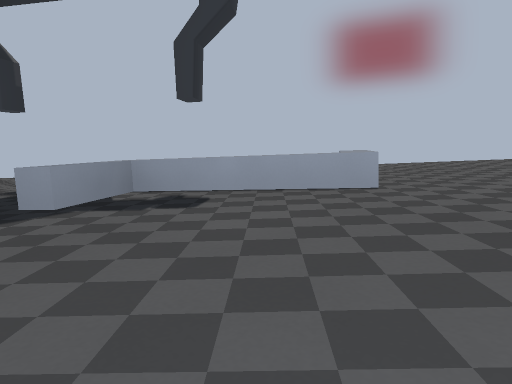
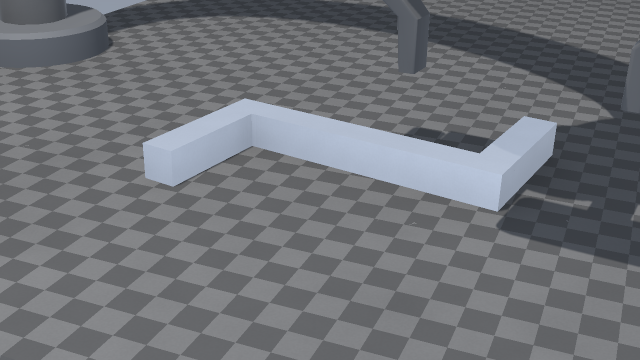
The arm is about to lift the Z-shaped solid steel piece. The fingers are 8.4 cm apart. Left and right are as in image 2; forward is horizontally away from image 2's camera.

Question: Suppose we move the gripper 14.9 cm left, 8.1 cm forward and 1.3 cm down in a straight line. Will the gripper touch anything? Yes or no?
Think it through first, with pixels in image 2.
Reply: Path of the gripper's tip: (516, 86) to (182, 56)
Height above the table: 4.2 cm to 2.9 cm
Nothing is in the way.
Answer: No
